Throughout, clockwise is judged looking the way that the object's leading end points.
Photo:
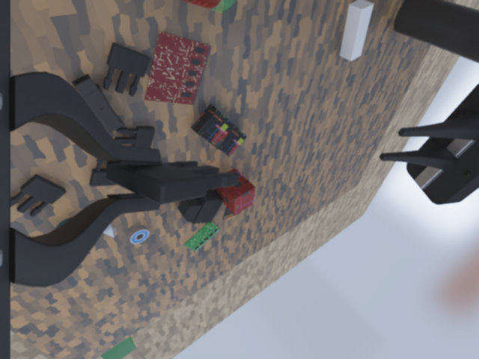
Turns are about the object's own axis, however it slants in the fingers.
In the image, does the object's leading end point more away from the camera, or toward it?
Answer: Away

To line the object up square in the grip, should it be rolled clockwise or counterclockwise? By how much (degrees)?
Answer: 13.2° counterclockwise
